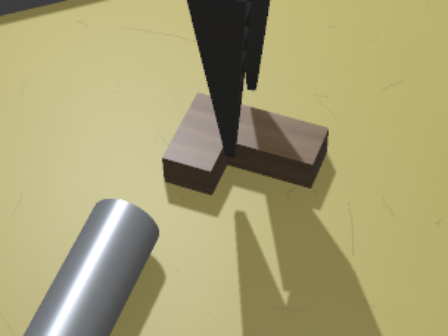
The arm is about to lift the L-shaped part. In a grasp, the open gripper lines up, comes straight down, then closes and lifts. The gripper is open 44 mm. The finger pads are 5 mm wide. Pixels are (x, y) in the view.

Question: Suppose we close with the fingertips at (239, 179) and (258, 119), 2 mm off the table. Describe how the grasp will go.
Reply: It's held firmly, and lifts cleanly.
